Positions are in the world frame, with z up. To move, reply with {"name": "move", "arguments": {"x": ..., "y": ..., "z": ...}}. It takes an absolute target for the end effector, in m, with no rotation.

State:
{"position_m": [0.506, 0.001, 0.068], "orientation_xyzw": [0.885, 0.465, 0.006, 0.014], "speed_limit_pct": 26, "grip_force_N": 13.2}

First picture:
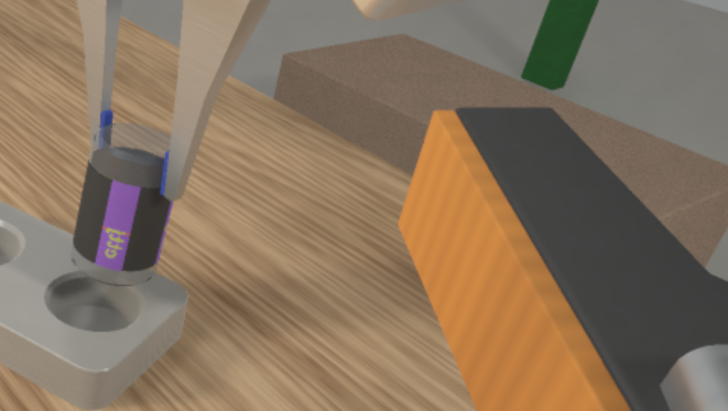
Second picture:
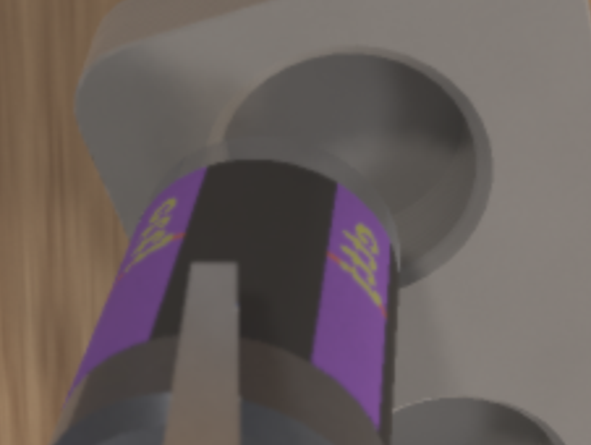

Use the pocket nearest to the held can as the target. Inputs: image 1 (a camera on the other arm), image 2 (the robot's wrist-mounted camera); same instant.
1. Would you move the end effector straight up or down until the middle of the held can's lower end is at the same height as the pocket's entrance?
{"name": "move", "arguments": {"x": 0.506, "y": 0.001, "z": 0.058}}

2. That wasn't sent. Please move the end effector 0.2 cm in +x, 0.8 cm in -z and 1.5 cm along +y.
{"name": "move", "arguments": {"x": 0.508, "y": 0.016, "z": 0.060}}
